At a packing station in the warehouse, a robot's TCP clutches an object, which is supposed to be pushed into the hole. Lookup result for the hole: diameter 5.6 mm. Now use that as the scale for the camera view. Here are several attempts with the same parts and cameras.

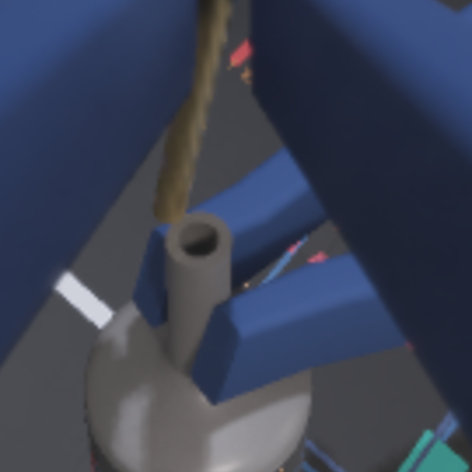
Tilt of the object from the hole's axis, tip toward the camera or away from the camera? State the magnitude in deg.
7 deg away

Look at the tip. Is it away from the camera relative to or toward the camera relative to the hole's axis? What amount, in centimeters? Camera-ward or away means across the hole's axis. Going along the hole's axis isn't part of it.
0.46 cm away
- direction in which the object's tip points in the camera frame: [-0.14, 0.59, 0.79]

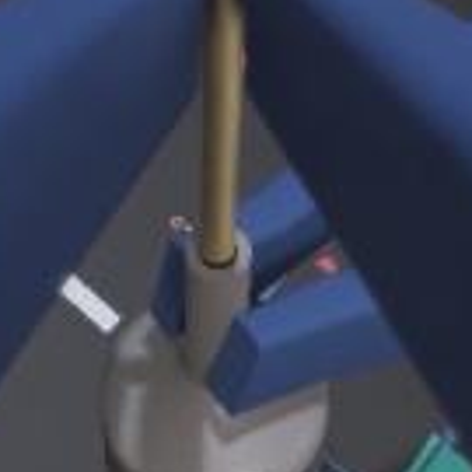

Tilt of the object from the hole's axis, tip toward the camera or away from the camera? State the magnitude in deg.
0 deg

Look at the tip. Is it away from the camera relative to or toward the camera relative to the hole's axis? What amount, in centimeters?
0.00 cm
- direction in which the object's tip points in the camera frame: [-0.02, 0.68, 0.73]

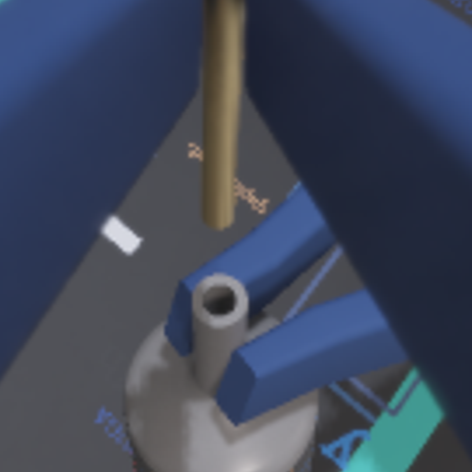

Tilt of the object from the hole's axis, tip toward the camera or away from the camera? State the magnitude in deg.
0 deg

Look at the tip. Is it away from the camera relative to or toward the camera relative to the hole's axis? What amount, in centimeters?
0.42 cm toward
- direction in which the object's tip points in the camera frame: [-0.02, 0.60, 0.80]

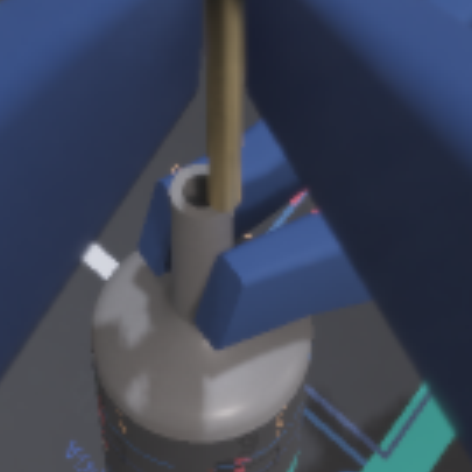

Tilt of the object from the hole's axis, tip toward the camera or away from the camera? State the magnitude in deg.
7 deg away

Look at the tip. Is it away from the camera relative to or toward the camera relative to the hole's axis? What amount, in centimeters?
0.13 cm toward
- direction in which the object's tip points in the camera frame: [-0.01, 0.56, 0.83]

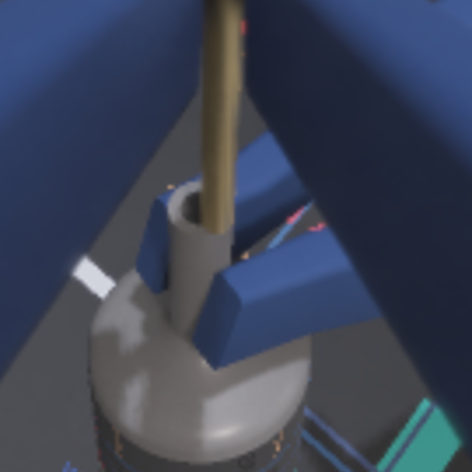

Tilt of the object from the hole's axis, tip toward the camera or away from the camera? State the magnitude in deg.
4 deg away

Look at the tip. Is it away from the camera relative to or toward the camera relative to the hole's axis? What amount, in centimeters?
0.20 cm toward
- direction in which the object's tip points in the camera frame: [-0.02, 0.62, 0.79]

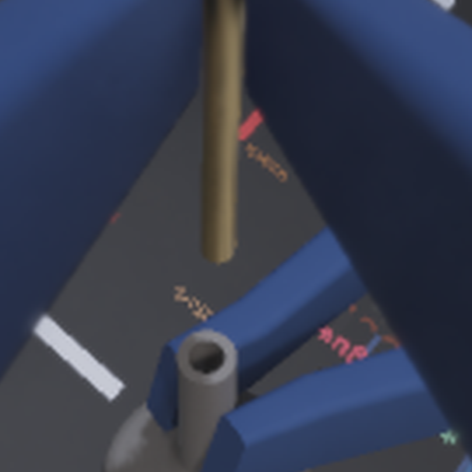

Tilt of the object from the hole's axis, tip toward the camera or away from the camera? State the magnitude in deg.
2 deg away

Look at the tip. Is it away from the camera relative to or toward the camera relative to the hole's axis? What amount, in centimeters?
0.09 cm toward
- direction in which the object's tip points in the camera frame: [-0.02, 0.68, 0.73]

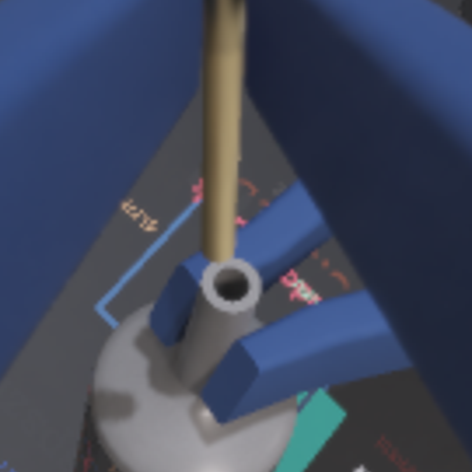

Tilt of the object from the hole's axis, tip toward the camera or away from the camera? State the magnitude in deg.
2 deg toward

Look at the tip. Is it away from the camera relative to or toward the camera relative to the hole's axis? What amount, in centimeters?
0.67 cm toward
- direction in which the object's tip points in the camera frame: [-0.02, 0.68, 0.73]

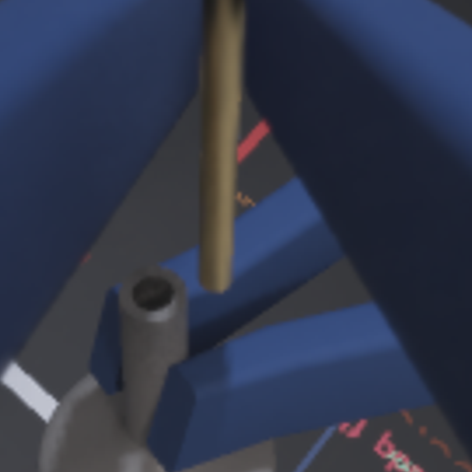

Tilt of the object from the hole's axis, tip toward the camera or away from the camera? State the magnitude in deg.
1 deg away

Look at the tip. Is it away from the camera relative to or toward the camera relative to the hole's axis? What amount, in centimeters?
0.19 cm away
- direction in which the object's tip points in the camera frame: [-0.03, 0.75, 0.66]
